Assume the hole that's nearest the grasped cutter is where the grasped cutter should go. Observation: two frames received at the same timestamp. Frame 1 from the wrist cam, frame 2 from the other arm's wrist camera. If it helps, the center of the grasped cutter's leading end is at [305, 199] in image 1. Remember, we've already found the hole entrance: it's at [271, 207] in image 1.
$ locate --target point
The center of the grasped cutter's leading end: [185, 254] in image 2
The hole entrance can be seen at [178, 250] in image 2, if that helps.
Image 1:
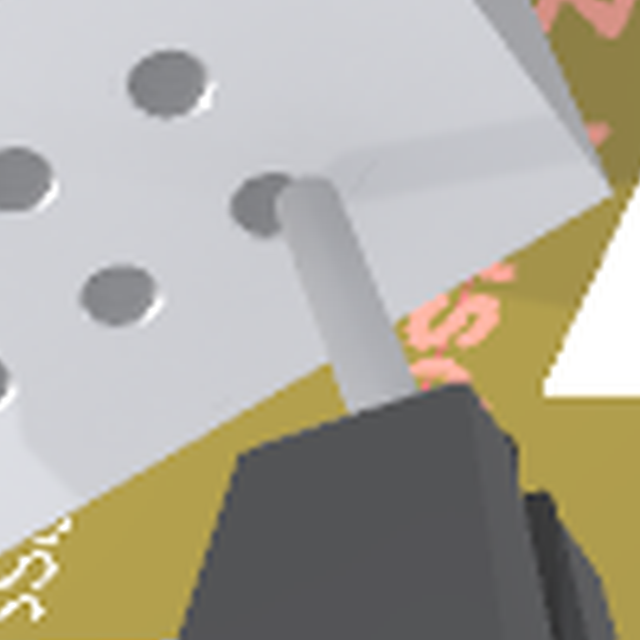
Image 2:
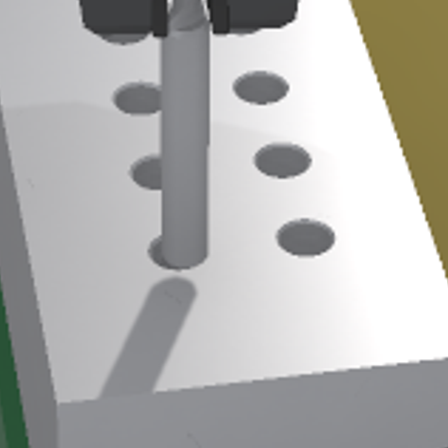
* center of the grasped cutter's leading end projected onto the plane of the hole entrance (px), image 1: [302, 185]
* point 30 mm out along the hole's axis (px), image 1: [355, 573]
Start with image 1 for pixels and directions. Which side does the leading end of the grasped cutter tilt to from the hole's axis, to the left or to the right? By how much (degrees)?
4 degrees left
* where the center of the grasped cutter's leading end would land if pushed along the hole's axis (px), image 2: [185, 268]
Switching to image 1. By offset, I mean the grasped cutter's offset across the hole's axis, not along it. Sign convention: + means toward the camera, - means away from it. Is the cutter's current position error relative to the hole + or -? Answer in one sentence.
The error is +.
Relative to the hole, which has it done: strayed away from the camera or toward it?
toward
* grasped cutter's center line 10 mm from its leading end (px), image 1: [345, 301]
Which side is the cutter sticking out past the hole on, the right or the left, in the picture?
right
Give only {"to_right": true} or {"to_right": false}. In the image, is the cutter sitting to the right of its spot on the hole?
{"to_right": true}
